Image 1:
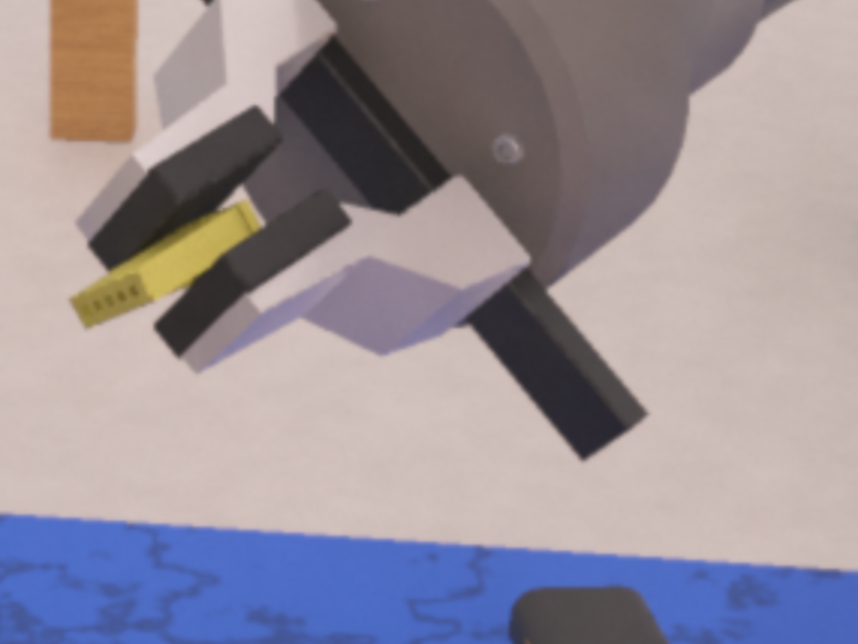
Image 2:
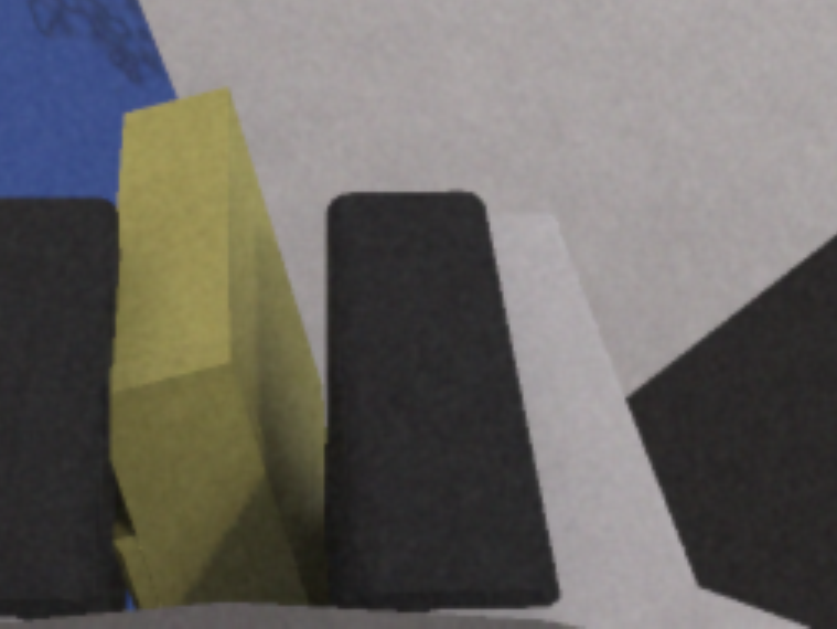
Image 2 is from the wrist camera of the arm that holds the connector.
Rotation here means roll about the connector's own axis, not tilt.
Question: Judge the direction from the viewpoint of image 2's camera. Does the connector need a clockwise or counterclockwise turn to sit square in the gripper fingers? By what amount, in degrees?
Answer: clockwise, 15°
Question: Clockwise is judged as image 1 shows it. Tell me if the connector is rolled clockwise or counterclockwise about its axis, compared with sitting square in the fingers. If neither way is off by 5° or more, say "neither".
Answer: clockwise
